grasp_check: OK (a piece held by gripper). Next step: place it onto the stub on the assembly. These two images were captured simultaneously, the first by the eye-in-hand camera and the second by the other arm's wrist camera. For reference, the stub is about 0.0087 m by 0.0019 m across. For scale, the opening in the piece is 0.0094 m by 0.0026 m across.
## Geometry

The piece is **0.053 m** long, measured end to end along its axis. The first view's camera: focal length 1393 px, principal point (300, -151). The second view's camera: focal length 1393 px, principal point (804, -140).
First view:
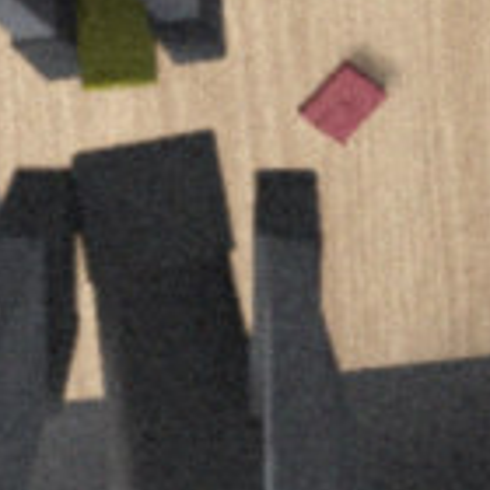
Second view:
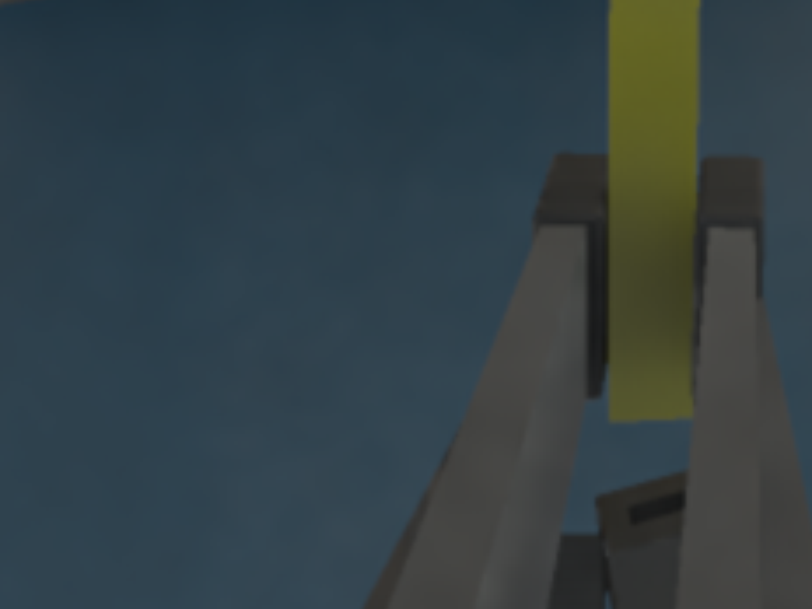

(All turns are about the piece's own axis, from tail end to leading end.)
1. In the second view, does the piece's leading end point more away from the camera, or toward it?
toward
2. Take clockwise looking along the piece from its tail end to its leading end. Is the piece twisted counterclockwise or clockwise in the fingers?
clockwise
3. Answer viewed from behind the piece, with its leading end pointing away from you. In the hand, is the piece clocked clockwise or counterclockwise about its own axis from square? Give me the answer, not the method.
clockwise
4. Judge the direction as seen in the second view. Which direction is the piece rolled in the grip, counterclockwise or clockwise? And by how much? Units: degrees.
counterclockwise, 9°
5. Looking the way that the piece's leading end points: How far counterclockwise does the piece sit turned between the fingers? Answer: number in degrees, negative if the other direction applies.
-9
